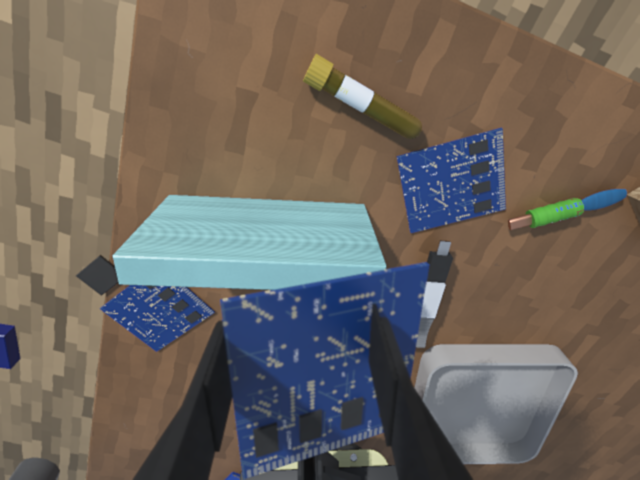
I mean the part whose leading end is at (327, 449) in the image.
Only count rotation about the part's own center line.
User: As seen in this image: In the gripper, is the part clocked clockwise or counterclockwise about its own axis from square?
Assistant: counterclockwise
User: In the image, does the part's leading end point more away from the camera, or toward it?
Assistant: away
